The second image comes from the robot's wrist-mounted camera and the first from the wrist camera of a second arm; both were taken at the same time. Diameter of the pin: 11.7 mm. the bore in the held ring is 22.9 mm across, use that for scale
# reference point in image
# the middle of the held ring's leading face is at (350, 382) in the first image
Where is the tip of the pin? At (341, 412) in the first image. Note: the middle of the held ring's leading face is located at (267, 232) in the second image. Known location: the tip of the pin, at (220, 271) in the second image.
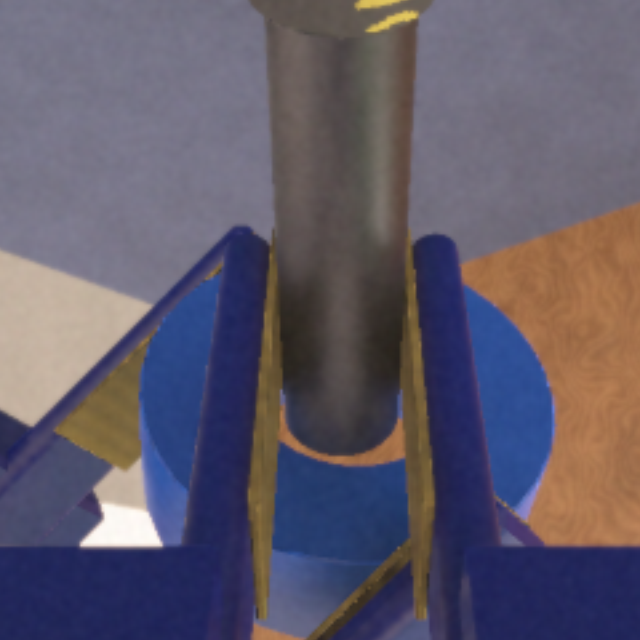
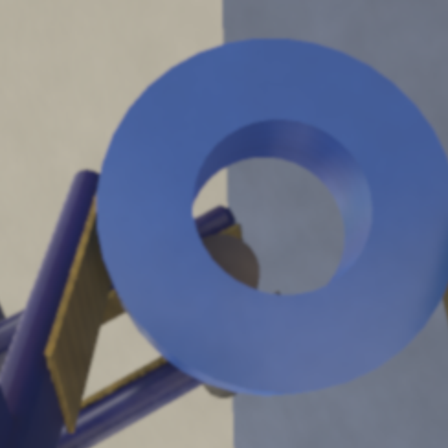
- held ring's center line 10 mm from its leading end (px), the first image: (341, 439)
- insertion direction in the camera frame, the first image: [0.00, -0.76, -0.65]
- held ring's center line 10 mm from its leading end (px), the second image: (277, 214)
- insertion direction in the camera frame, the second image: [-0.05, 0.32, 0.95]
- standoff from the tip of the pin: 4.3 mm
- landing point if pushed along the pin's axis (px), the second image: (266, 240)
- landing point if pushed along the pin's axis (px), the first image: (350, 355)

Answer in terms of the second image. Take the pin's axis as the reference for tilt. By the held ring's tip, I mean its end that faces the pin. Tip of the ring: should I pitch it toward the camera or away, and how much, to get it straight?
Toward, 4°

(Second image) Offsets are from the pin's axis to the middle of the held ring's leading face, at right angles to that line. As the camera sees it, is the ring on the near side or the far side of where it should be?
the far side

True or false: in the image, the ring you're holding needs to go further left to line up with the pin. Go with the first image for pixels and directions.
True

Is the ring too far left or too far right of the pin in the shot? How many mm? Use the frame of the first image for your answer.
Right, 0.9 mm

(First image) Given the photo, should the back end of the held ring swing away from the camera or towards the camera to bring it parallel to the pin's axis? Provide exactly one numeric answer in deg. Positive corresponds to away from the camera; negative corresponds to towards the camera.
-2

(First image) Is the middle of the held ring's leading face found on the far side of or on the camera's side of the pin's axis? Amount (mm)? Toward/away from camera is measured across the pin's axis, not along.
8.3 mm to the far side

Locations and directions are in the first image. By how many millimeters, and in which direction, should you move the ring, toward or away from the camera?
8.3 mm toward the camera
